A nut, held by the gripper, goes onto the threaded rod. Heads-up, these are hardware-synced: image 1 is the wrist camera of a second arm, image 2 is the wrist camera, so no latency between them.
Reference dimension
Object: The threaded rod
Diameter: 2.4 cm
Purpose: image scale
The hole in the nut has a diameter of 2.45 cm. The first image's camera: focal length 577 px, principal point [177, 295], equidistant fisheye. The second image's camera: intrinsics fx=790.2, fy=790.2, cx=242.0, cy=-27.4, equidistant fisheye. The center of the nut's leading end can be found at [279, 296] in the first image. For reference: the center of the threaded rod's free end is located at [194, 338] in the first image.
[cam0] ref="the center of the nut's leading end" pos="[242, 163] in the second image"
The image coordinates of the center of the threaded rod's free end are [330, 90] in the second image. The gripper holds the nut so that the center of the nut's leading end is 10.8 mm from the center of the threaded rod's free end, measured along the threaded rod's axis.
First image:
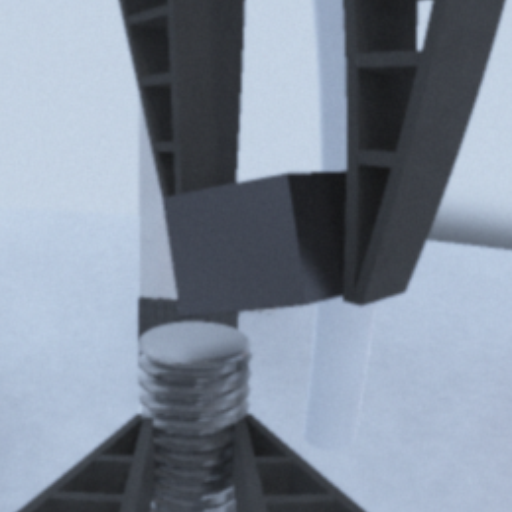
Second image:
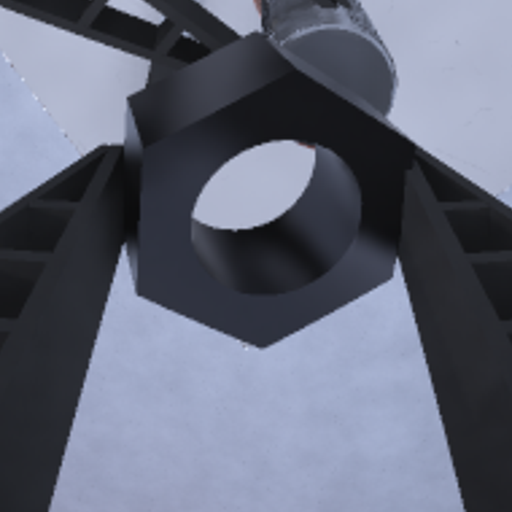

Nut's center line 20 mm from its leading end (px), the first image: [263, 192]
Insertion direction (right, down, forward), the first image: [0.00, 0.96, 0.27]
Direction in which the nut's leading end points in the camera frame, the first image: [0.15, 0.99, 0.06]
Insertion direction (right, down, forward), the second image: [0.02, -0.18, 0.98]
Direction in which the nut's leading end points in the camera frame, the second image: [-0.24, -0.18, 0.95]
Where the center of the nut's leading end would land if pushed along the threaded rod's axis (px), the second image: [244, 137]
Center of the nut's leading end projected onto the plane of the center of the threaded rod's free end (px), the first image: [276, 349]
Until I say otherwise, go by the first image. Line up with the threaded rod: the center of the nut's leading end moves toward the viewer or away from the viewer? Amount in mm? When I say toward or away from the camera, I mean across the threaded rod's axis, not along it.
Away, 4.7 mm
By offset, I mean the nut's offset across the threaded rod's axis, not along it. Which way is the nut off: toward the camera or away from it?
Toward the camera, 4.7 mm.
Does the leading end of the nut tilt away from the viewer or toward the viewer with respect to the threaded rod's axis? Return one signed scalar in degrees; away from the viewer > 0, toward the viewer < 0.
-11
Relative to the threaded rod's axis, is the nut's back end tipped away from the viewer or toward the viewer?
Away
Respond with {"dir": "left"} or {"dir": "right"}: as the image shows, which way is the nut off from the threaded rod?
{"dir": "right"}
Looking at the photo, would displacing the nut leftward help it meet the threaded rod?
Yes
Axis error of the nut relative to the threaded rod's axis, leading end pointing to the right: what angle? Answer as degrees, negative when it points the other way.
10
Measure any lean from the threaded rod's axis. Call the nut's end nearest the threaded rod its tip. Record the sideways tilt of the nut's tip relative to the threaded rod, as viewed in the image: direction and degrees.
Right, 10°
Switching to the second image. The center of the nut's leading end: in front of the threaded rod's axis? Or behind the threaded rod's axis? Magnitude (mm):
Behind, 7.3 mm
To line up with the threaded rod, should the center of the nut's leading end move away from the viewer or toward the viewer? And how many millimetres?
Toward, 7.3 mm
